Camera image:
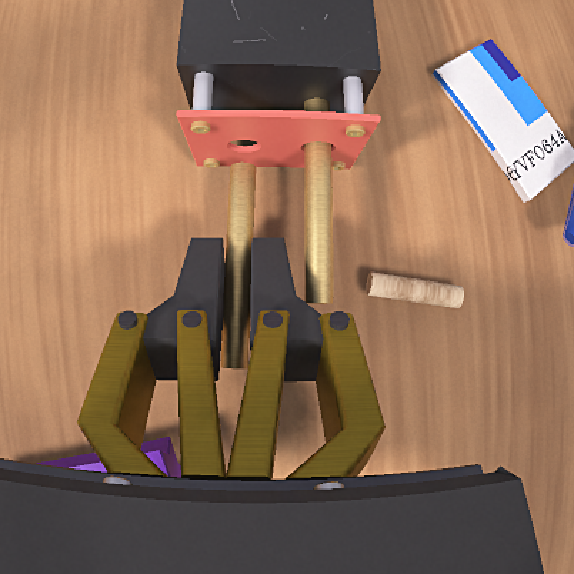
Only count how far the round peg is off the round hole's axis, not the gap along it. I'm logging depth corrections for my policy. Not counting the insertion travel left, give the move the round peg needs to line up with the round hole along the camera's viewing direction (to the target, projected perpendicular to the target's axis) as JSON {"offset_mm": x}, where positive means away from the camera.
{"offset_mm": -7}
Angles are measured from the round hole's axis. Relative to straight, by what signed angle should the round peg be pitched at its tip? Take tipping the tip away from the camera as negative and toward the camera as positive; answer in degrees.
+3°
